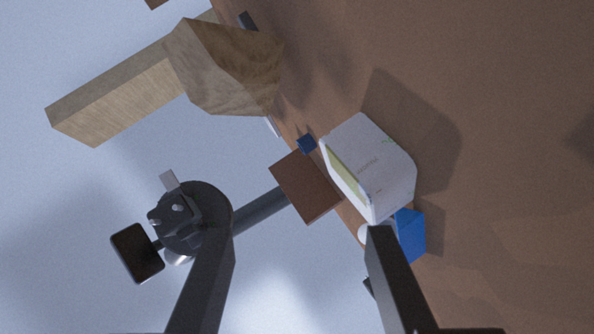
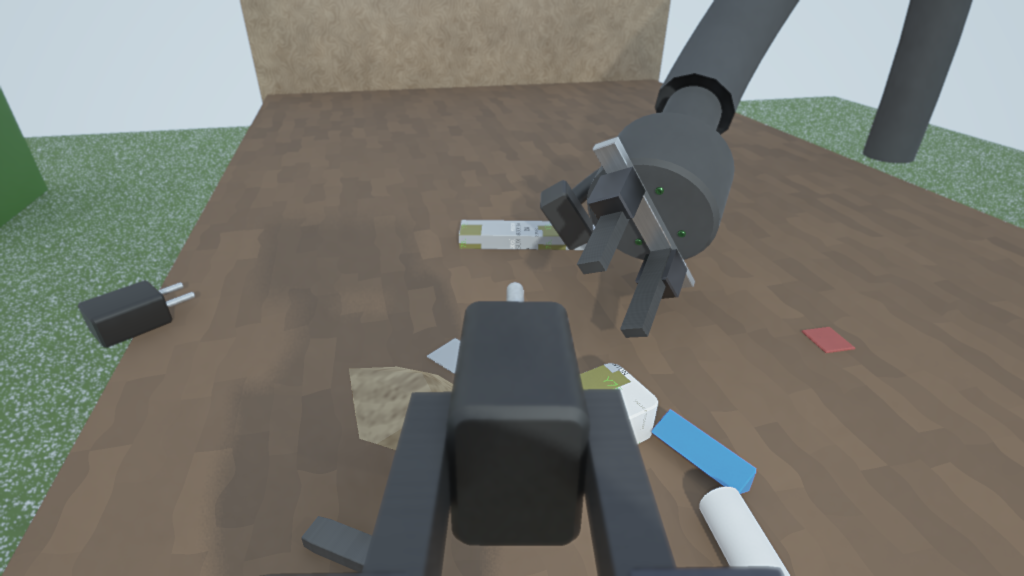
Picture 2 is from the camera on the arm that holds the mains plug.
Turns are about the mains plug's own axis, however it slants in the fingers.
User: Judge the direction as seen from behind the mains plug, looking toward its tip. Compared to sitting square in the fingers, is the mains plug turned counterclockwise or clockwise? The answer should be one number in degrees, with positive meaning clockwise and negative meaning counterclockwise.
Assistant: +2
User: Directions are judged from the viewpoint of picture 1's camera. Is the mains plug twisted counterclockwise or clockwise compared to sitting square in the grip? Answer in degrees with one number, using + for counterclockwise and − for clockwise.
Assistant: +2
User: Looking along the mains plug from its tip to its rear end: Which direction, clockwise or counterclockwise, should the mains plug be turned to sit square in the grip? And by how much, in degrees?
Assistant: 2° clockwise
